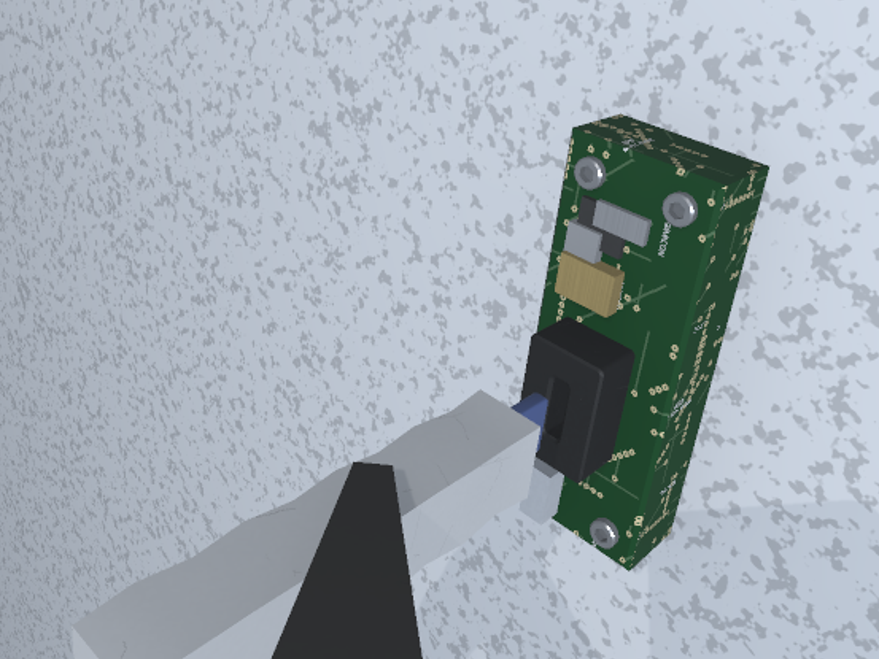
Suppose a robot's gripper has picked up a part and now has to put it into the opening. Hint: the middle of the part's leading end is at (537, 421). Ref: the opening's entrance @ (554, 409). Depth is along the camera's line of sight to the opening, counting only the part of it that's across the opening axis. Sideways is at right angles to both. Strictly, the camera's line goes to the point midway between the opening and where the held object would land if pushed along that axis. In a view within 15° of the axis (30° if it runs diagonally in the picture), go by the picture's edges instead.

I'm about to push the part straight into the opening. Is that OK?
Yes. It's lined up and straight, so slide it straight in.
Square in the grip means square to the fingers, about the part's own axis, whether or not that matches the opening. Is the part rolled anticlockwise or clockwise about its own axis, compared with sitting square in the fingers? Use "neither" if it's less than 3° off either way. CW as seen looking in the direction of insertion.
neither
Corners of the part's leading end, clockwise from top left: (535, 392), (548, 399), (538, 451), (526, 443)
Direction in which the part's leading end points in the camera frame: [0.67, -0.23, 0.71]
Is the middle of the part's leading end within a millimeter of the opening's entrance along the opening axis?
No
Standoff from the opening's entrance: 4.9 mm
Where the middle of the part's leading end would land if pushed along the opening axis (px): (555, 410)
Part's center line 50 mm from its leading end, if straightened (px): (282, 584)
